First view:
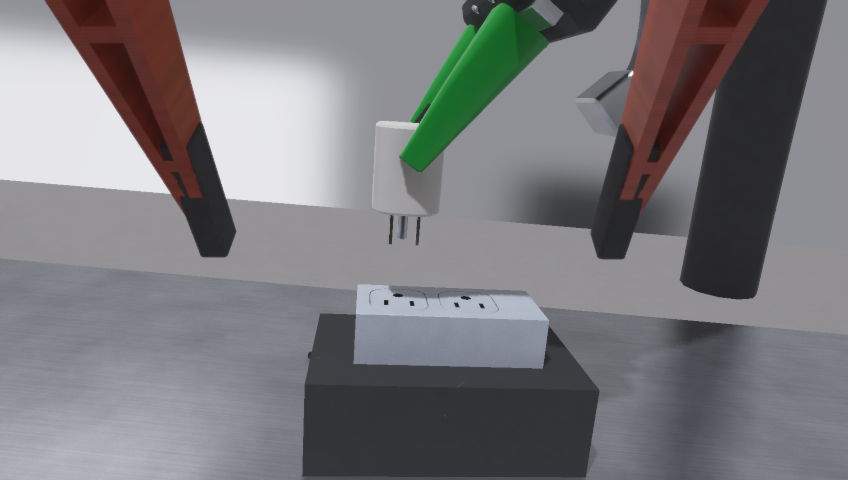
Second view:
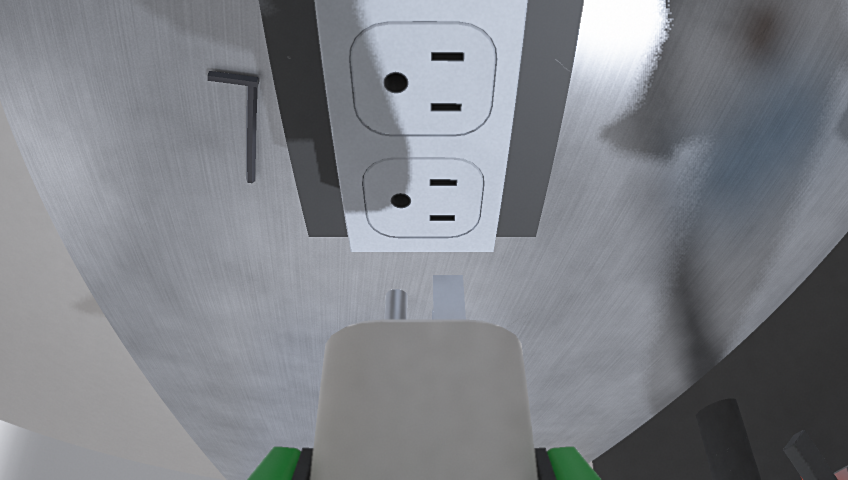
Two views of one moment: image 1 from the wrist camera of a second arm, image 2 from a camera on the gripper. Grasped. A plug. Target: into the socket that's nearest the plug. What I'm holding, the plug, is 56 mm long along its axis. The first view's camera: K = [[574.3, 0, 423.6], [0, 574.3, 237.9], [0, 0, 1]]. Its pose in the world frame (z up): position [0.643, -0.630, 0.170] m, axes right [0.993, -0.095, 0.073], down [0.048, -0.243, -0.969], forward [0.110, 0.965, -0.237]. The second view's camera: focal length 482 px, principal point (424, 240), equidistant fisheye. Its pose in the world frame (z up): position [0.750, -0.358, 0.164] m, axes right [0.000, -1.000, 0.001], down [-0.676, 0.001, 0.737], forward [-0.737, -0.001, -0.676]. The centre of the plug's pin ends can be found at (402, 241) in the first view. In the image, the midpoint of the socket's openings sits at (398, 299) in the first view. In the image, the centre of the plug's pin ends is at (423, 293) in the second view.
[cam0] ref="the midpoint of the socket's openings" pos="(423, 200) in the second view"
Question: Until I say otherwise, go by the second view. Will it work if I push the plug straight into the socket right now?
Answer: Yes. It's lined up and straight, so slide it straight in.
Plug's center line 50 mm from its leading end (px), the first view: (409, 137)
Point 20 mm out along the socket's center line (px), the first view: (401, 261)
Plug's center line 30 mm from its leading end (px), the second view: (423, 422)
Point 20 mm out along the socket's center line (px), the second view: (423, 259)
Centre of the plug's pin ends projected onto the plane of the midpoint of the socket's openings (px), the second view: (423, 200)
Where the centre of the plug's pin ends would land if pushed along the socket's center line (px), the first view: (398, 299)
